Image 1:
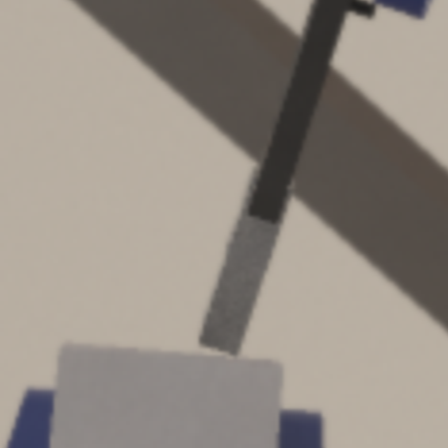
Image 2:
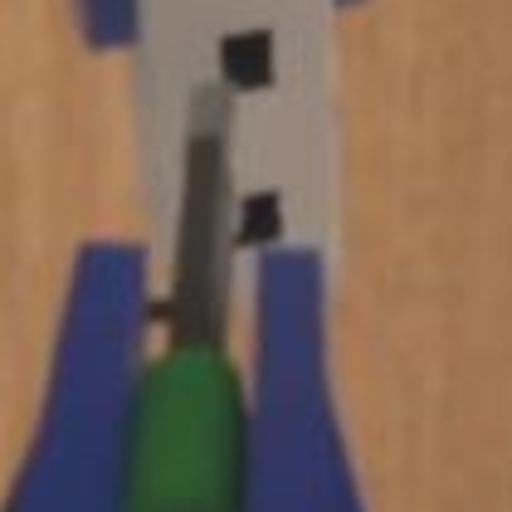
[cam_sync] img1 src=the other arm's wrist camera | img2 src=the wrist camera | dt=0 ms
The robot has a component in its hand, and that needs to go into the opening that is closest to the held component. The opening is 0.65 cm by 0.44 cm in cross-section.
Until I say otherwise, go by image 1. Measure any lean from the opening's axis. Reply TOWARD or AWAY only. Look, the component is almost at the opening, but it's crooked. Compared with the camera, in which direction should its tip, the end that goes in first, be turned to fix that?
TOWARD
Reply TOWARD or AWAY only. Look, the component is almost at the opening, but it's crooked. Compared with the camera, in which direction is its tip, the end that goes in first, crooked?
AWAY
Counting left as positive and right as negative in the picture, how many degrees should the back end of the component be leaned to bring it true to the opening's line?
13°
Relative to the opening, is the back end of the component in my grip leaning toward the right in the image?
Yes
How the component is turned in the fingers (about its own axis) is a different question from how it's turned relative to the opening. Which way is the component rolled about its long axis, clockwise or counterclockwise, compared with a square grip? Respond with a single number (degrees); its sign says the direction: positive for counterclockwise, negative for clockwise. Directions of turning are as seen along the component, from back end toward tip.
9
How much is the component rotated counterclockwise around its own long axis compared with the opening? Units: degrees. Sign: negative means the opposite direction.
2
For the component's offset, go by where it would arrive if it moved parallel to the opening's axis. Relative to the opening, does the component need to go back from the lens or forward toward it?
Forward toward the lens, 2 mm.
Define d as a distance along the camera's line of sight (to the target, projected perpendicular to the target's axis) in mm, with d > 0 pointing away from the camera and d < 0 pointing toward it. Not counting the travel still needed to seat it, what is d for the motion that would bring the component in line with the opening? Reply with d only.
-2
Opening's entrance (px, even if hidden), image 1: x=177, y=372
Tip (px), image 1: x=218, y=342
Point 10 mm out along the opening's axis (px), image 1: x=187, y=254
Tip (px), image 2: x=217, y=113
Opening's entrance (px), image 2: x=247, y=62
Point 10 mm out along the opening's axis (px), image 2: x=276, y=143
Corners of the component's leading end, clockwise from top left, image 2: x=190, y=83, x=235, y=79, x=244, y=143, x=200, y=147
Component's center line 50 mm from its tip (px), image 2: x=188, y=469
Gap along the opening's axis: 3 mm
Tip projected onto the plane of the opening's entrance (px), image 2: x=209, y=89
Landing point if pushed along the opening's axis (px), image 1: x=215, y=376
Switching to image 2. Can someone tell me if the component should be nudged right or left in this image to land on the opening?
It should be nudged right.
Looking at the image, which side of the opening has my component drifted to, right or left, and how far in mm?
Left, 4 mm
